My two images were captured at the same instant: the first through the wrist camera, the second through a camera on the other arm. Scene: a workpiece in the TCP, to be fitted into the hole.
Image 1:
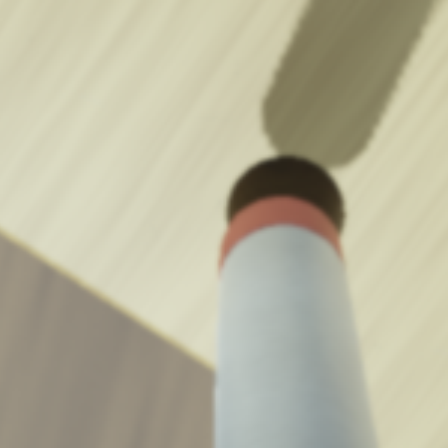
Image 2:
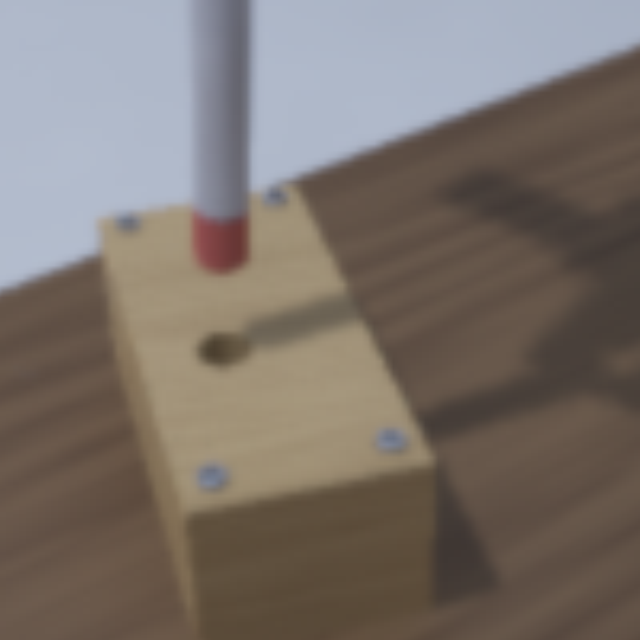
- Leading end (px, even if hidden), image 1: (280, 254)
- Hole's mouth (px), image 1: (285, 213)
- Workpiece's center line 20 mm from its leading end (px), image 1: (286, 321)
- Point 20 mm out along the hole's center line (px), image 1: (281, 285)
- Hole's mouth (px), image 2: (224, 349)
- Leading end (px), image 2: (222, 262)
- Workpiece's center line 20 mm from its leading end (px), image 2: (221, 151)
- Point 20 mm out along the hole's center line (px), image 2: (215, 249)
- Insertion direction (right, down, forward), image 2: [0.03, 0.75, 0.66]
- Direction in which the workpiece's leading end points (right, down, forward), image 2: [-0.04, 0.76, 0.64]
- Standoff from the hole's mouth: 17 mm
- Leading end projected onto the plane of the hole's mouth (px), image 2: (229, 345)
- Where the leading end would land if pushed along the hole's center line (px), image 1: (284, 196)
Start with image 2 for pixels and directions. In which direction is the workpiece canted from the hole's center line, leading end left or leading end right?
Left
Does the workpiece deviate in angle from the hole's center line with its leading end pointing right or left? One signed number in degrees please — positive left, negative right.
4
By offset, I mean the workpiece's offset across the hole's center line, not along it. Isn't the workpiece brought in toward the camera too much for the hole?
No
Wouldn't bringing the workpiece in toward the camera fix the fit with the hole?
Yes
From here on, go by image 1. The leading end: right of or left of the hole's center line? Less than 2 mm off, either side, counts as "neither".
neither
